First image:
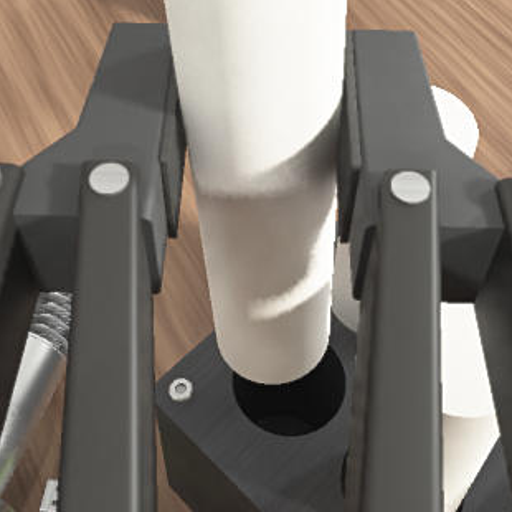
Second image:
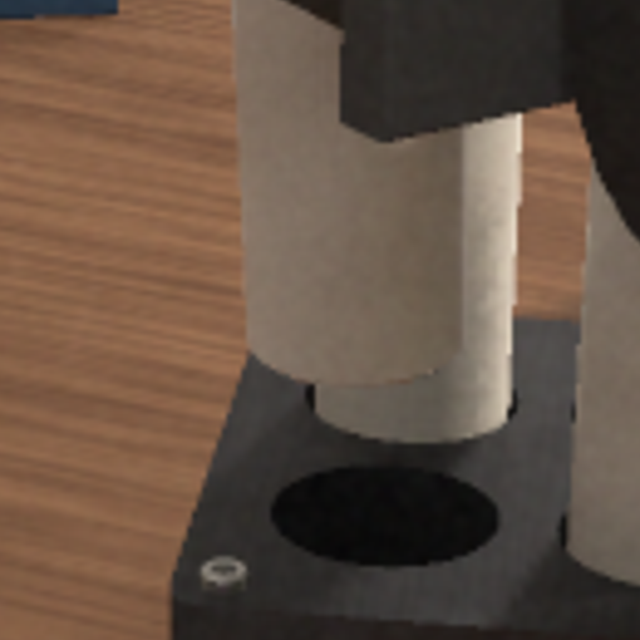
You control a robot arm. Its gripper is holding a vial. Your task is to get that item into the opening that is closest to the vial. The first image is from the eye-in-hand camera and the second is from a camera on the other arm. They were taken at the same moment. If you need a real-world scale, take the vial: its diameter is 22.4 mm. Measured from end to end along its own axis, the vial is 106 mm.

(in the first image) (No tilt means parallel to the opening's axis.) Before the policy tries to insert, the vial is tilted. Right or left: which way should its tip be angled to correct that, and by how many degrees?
Left, 3 degrees
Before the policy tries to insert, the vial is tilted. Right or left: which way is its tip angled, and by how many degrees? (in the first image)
Right, 3 degrees
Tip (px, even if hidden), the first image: [272, 332]
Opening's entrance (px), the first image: [289, 380]
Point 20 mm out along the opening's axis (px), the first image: [293, 335]
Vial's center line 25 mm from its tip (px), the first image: [269, 265]
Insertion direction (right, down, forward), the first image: [-0.02, 0.67, 0.74]
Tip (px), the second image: [356, 345]
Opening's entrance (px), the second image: [385, 514]
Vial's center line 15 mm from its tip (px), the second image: [353, 208]
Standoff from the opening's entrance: 20.4 mm
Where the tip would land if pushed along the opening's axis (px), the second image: [353, 522]
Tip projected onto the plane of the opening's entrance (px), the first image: [270, 378]
